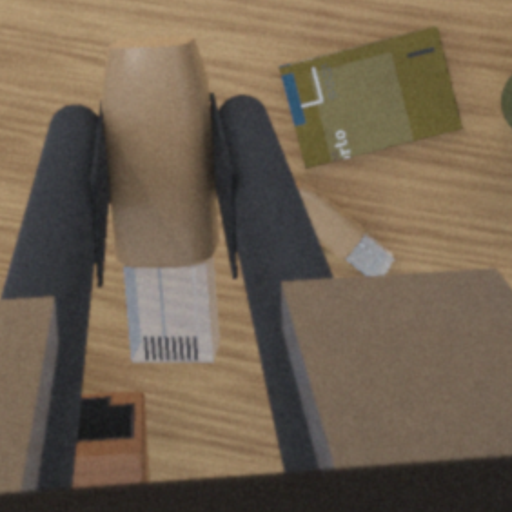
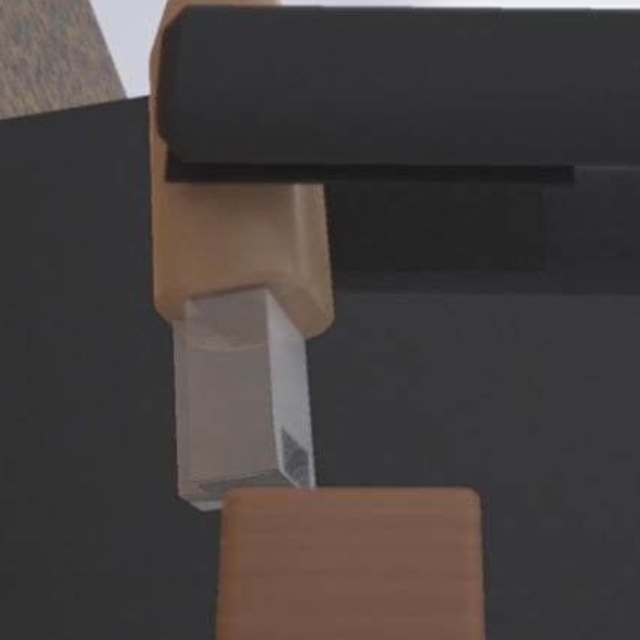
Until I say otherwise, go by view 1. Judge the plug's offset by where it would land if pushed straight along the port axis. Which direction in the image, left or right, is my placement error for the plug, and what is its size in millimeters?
Right, 13.2 mm

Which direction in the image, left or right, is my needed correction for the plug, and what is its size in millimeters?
Left, 13.2 mm

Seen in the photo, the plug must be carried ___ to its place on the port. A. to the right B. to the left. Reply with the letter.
B

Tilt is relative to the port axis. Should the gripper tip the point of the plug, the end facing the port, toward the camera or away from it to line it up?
Away from it

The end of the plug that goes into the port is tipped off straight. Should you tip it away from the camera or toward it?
away

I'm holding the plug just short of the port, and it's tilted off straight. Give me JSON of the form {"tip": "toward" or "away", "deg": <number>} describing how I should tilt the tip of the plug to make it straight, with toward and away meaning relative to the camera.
{"tip": "away", "deg": 5}

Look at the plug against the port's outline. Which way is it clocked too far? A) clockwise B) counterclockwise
A

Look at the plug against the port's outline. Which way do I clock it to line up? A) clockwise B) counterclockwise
B

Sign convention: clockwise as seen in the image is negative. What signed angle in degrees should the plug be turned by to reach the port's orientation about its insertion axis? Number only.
12

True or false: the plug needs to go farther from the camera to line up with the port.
False

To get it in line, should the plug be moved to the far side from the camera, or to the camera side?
To the camera side, 7.1 mm.
